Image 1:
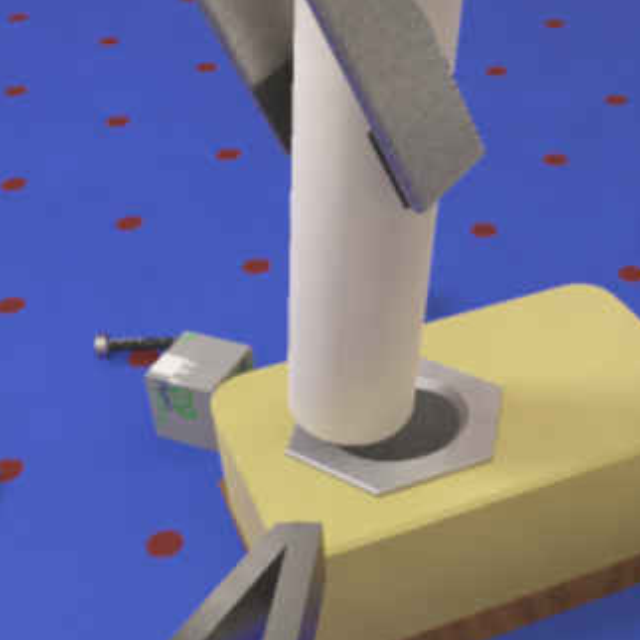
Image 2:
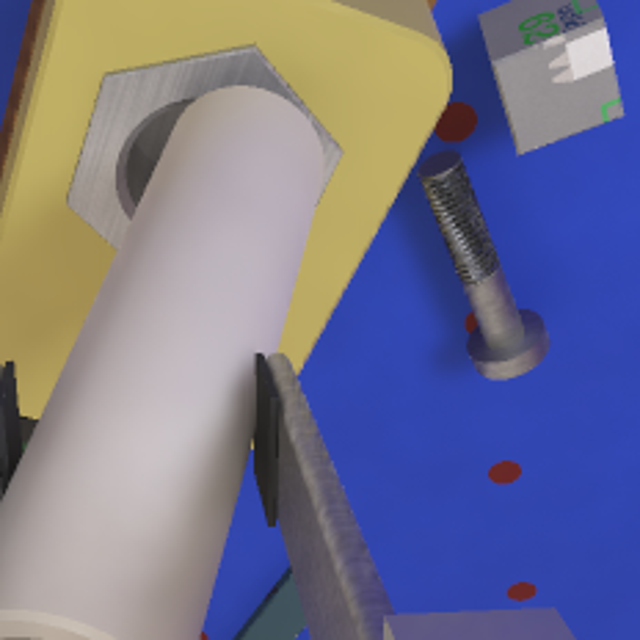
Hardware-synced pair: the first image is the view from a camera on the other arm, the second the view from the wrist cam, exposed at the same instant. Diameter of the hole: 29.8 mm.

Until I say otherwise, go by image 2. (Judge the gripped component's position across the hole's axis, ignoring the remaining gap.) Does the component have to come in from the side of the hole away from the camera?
No
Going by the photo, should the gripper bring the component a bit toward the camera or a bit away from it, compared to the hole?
A bit away from the camera, 6.0 mm.
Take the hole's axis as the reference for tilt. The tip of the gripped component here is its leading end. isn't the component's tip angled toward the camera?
no
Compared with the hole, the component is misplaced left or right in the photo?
Right
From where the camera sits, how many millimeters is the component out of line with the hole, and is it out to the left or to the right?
8.5 mm, to the right
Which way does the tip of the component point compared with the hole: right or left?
Right
